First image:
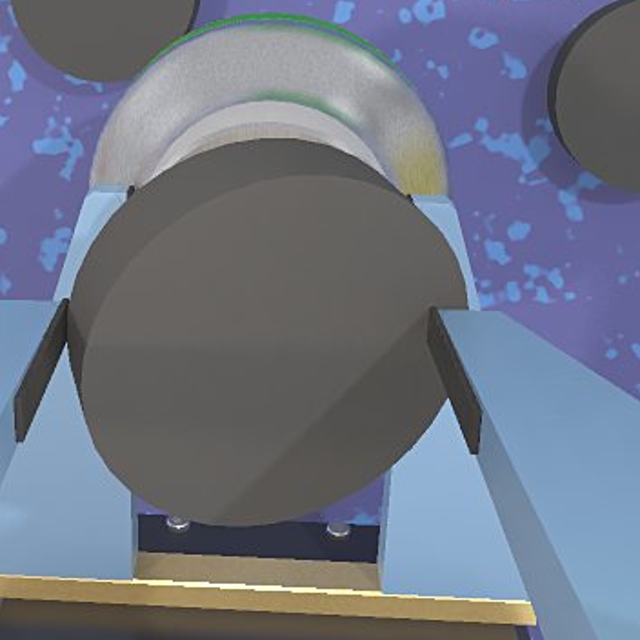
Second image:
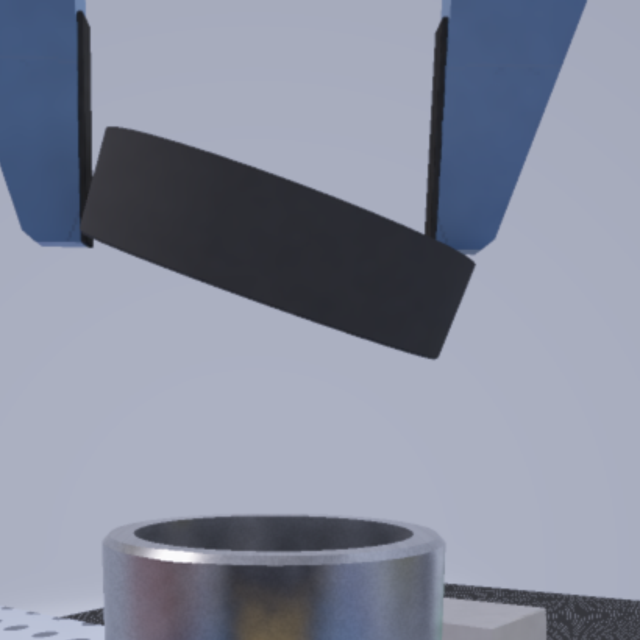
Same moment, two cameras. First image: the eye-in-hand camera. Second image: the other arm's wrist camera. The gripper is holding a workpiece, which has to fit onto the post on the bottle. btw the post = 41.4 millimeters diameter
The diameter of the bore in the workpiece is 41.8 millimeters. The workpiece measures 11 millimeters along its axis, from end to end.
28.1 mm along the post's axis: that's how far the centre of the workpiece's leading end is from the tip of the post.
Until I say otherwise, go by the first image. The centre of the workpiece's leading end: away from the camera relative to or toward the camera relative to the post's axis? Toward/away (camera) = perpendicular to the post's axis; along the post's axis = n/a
toward
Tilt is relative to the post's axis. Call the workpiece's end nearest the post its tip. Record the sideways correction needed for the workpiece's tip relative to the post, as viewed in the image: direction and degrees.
Right, 19°
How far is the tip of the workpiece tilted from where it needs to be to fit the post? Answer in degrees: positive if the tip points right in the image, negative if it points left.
-19°
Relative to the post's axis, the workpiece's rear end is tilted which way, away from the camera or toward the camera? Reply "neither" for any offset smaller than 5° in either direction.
away
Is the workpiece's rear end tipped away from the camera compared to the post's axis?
yes
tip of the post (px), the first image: (267,262)
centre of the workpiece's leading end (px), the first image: (253,313)
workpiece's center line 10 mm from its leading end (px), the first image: (280,357)
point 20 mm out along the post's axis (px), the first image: (265,311)
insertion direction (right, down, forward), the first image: [0.06, -0.27, 0.96]
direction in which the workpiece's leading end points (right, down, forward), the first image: [-0.27, -0.41, 0.87]
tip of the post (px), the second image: (273,530)
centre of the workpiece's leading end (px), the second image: (261,295)
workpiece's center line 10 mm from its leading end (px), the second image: (289,211)
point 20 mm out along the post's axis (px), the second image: (273,363)
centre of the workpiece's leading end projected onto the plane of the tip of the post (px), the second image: (261,527)
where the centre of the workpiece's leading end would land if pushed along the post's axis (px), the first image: (257,243)
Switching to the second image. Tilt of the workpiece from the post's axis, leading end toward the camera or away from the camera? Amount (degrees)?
9° away
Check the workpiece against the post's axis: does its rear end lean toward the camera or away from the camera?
toward
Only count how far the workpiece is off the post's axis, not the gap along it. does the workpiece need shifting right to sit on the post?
yes
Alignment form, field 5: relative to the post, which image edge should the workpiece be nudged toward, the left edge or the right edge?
Right edge
